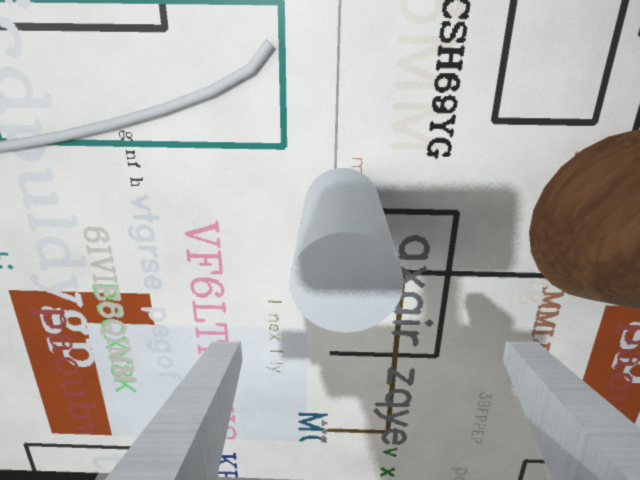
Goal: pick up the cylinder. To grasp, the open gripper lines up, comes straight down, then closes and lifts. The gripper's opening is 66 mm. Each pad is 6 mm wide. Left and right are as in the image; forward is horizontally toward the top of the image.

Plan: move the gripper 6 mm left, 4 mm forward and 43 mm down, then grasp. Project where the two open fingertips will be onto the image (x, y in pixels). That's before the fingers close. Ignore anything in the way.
(247, 261) and (442, 260)

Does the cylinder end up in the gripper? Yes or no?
Yes

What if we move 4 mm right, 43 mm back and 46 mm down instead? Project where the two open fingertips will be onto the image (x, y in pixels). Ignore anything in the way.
(283, 367) and (454, 368)

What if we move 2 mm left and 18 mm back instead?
(240, 403) and (487, 404)
